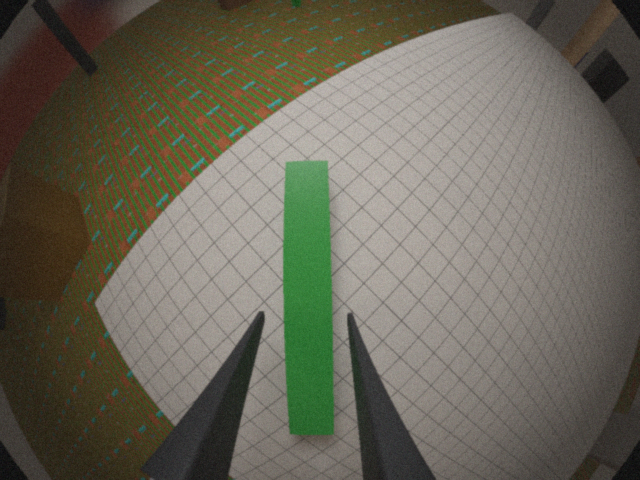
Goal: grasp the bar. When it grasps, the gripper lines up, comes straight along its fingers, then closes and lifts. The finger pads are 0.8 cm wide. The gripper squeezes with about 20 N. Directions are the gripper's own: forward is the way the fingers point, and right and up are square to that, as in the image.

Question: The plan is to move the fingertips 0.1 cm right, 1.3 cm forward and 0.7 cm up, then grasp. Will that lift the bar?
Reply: Yes

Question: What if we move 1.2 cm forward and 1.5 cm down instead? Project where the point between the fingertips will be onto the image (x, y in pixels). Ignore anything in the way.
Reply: (306, 322)

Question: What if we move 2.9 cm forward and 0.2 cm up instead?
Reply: (307, 291)
